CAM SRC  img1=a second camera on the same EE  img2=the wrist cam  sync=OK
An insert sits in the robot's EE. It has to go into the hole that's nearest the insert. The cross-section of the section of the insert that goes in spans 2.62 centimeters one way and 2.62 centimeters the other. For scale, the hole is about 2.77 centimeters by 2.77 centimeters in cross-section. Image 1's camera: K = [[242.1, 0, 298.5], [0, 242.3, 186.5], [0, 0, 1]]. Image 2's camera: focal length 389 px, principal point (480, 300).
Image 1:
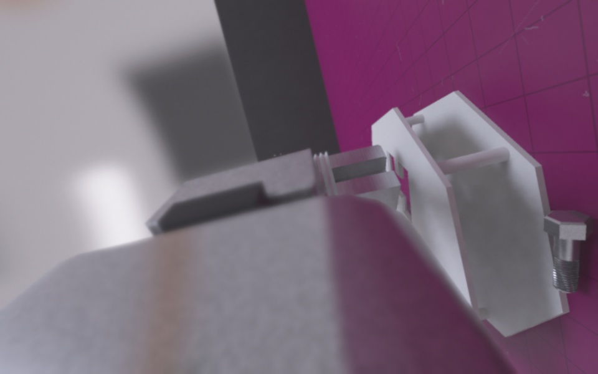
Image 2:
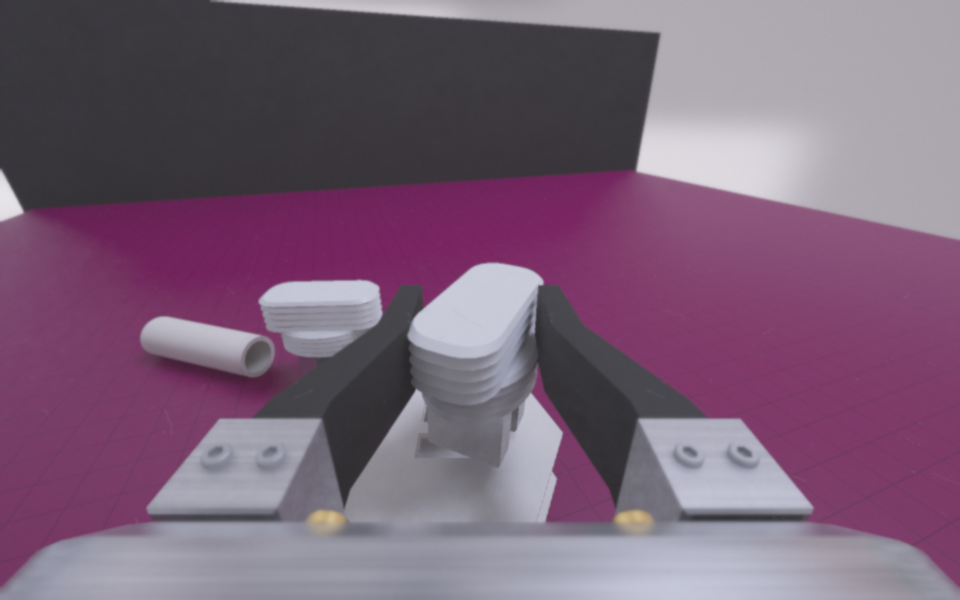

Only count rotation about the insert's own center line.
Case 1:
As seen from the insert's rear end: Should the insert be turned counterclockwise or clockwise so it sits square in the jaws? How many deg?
Counterclockwise, 23 degrees
